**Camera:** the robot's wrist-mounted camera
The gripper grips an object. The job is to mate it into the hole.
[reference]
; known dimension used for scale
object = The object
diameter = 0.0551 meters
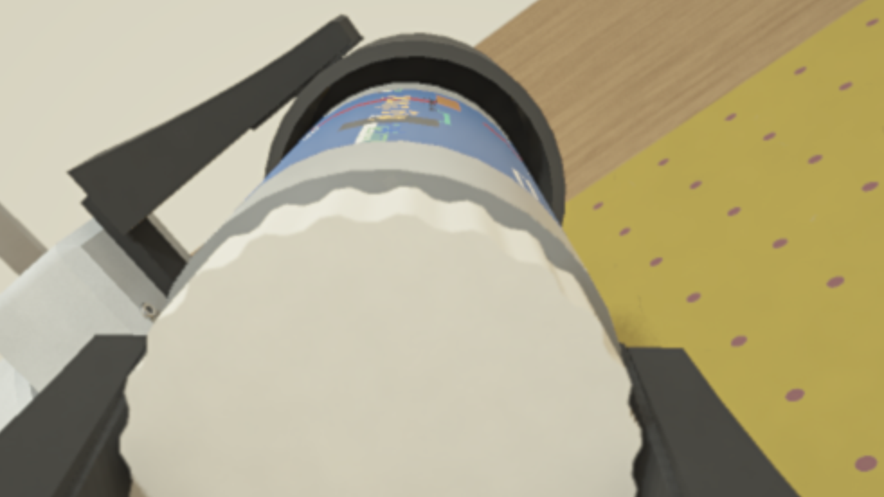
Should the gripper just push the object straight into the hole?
Yes. It's lined up and straight, so push it straight in.
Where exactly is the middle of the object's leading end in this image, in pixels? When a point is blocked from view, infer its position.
[407, 208]
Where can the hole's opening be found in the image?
[414, 204]
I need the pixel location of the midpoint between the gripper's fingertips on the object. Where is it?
[389, 374]
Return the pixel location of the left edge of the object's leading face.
[298, 208]
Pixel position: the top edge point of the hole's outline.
[414, 56]
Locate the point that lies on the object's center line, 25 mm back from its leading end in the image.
[405, 235]
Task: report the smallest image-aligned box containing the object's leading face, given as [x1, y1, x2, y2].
[298, 92, 517, 312]
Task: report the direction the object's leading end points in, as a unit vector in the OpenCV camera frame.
[0.01, -0.43, 0.90]
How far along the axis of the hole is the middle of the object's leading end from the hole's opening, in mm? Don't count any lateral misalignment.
Unclear when looking along the axis: roughly 0 to 20 mm. A side view would help.
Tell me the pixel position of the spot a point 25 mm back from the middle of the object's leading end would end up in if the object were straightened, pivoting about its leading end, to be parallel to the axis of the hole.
[405, 235]
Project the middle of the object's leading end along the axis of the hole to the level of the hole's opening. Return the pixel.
[408, 206]
